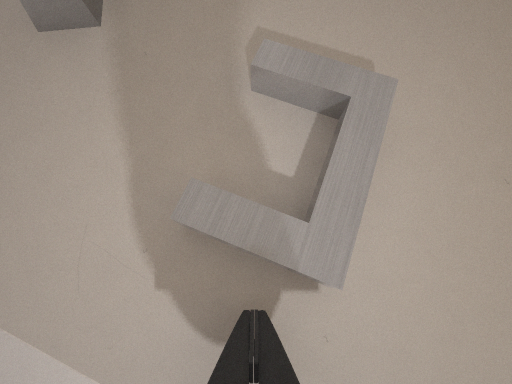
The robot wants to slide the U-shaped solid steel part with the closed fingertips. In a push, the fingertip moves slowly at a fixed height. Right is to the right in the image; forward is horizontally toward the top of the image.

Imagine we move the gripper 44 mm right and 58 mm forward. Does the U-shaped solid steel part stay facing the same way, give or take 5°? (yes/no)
no

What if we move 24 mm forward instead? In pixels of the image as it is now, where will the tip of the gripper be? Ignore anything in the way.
(254, 275)

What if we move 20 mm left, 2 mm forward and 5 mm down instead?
(221, 313)

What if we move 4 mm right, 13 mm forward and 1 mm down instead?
(260, 295)
